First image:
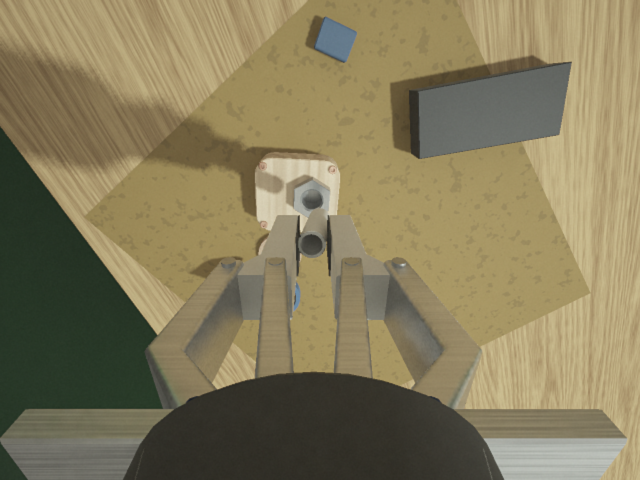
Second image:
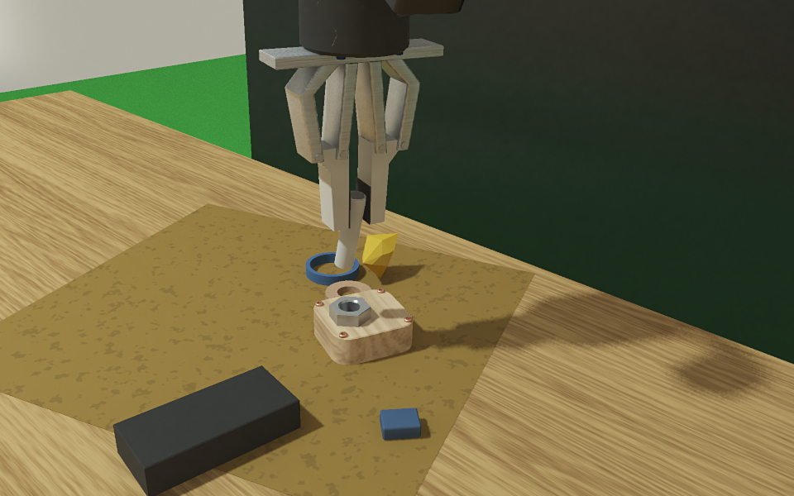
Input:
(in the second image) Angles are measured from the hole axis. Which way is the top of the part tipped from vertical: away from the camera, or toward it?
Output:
toward
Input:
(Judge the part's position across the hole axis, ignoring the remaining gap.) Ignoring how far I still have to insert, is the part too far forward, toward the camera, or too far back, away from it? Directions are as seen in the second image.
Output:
It's too far forward.
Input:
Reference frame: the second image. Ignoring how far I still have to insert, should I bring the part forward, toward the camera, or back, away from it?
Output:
I should bring it back.
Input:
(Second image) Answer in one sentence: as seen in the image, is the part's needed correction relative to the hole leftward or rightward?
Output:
Its needed correction is rightward.
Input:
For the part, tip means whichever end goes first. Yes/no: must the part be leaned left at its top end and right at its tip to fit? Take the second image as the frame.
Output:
yes
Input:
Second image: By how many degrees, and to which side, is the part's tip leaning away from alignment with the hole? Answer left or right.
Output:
9 degrees, left
